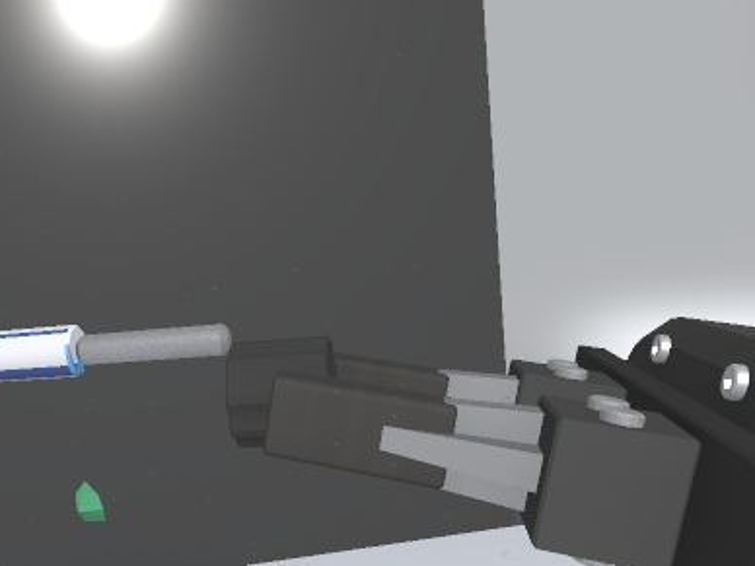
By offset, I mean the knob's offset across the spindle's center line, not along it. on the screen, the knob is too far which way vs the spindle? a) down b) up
a
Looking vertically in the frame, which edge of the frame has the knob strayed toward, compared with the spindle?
The bottom edge
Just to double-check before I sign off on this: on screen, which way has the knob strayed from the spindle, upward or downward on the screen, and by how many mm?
Downward, 11 mm
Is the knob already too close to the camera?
Yes
